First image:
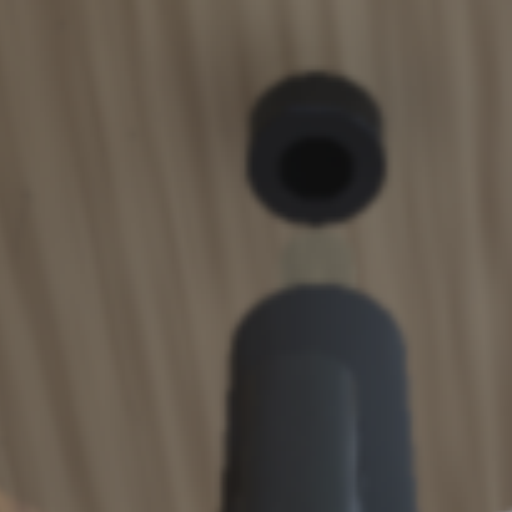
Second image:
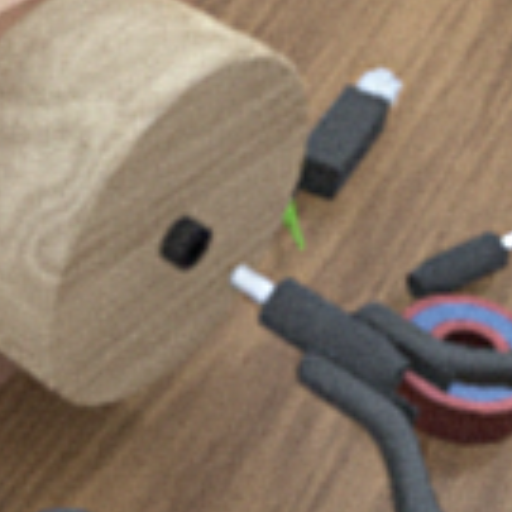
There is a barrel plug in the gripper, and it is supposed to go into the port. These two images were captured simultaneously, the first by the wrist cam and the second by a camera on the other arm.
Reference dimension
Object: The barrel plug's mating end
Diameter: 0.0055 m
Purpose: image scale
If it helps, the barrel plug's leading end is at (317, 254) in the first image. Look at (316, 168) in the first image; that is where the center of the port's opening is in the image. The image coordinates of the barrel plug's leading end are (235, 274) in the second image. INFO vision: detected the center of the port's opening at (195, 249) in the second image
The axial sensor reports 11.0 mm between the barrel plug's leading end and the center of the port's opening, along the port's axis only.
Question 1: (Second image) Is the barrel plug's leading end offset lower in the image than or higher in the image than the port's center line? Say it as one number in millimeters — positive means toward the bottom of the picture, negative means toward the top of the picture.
0.0
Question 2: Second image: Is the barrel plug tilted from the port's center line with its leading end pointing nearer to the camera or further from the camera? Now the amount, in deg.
0°
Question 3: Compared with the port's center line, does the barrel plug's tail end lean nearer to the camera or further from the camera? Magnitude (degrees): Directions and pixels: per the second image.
0°
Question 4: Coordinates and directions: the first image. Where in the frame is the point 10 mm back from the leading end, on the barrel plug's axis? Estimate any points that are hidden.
(317, 344)
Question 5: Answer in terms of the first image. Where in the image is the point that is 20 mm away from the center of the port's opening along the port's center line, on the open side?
(318, 335)
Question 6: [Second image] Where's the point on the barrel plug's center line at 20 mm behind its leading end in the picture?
(310, 323)
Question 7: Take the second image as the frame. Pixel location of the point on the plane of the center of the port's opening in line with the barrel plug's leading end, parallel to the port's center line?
(195, 249)
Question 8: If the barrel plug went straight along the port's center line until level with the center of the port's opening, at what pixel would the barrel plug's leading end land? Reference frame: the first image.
(316, 168)
